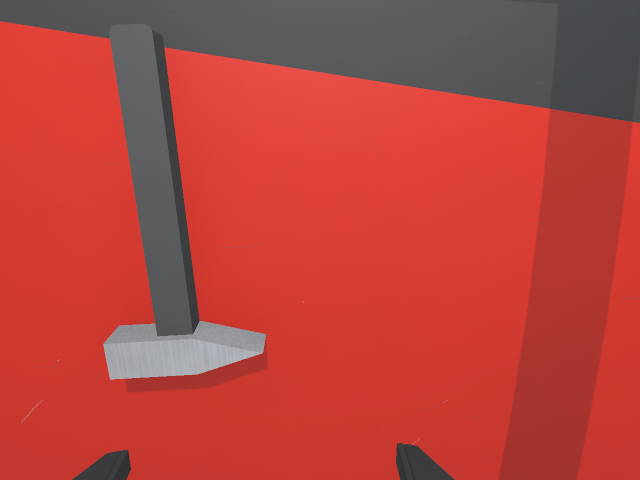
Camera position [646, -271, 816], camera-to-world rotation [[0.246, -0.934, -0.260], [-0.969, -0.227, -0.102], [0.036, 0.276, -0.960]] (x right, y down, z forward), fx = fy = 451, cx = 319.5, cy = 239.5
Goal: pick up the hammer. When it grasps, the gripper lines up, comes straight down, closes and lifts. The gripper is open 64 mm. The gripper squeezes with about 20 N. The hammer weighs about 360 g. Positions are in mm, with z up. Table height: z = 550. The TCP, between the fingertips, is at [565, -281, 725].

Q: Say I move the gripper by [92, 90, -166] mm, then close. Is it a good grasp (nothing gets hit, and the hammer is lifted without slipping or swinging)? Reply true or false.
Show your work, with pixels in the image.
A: Open fingertips: [96, 48] and [220, 49]
Their height above the table: 9 mm
Way in: clear.
The fingers overlap it by 9 mm from their tips.
Width at the pads: 20 mm
Once gripped, the pads press on it head-on.
Weight: about 360 g
Center of mass: [173, 332], 163 mm horizontally from the middle of where it's gripped
That's more twist than the pads can resist.
Answer: false

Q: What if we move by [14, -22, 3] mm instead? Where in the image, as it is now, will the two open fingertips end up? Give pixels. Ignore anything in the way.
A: [230, 437] and [504, 431]

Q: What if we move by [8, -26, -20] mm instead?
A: [253, 399] and [477, 394]
